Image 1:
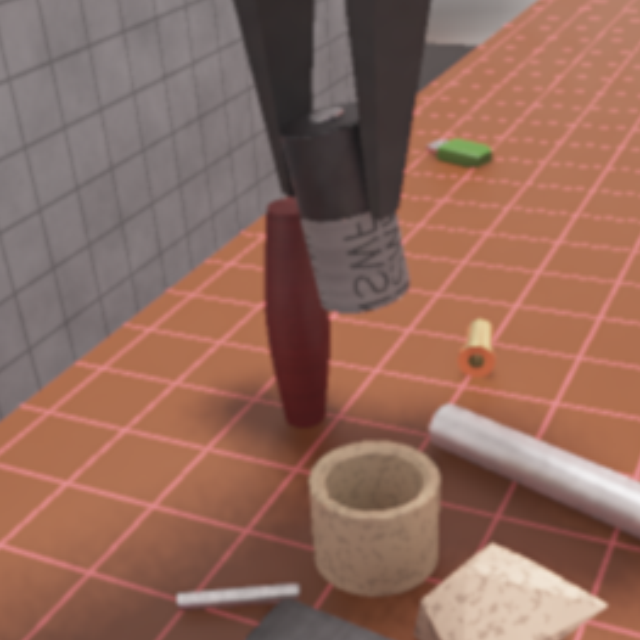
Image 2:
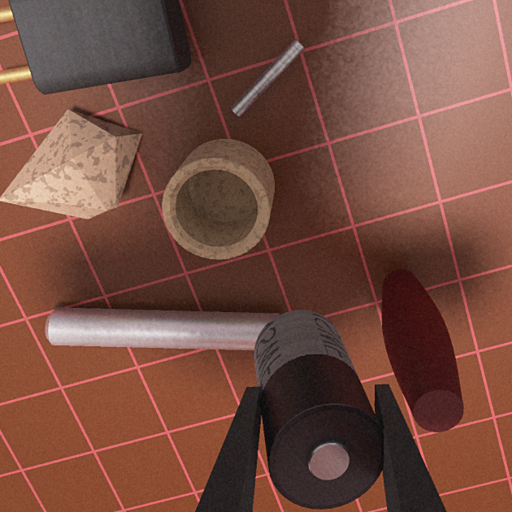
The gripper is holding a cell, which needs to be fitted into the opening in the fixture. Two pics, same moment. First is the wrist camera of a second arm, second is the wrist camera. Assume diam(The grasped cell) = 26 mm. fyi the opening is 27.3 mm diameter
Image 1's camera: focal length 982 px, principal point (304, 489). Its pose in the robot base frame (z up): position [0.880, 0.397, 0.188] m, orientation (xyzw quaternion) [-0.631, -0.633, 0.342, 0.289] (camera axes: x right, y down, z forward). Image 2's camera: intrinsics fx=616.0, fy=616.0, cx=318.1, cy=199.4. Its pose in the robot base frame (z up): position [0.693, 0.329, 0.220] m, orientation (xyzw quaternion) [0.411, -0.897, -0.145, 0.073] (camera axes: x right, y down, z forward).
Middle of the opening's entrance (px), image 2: (216, 210)
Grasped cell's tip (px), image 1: (366, 293)

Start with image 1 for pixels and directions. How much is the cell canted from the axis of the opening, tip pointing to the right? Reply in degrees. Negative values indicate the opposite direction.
10

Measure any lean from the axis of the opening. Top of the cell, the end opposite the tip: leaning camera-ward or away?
Away

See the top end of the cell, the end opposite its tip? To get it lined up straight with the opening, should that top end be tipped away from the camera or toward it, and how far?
Toward the camera, 2 degrees.
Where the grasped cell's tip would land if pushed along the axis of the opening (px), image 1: (369, 397)

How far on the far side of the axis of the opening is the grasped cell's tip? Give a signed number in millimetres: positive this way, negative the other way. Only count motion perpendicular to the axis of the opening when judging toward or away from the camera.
41.6

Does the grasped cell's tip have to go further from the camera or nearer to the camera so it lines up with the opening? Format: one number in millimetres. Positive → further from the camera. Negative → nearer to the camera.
-41.6
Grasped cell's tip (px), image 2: (298, 350)
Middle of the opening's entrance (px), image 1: (373, 477)

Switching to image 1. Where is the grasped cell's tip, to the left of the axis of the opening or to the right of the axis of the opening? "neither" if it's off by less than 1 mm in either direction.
neither
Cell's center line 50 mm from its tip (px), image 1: (327, 118)
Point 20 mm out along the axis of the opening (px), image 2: (206, 233)
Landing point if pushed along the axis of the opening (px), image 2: (300, 295)
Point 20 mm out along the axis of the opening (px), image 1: (371, 415)
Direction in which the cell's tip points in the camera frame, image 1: [0.24, 0.80, 0.55]
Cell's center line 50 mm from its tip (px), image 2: (328, 458)
